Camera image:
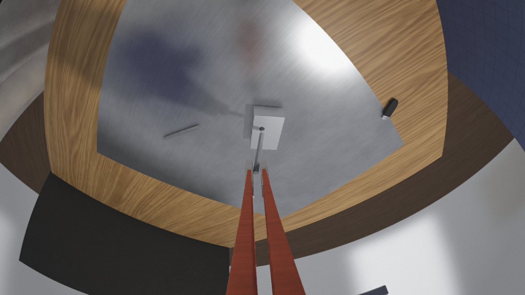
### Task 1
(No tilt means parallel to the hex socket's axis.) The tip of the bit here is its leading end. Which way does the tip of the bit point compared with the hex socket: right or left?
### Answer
Right
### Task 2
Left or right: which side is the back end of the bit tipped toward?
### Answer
Left
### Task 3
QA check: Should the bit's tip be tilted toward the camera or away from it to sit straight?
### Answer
The tip should be tilted 7° toward the camera.
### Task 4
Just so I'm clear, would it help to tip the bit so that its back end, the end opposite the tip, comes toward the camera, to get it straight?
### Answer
No
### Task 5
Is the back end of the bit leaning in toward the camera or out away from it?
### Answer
toward
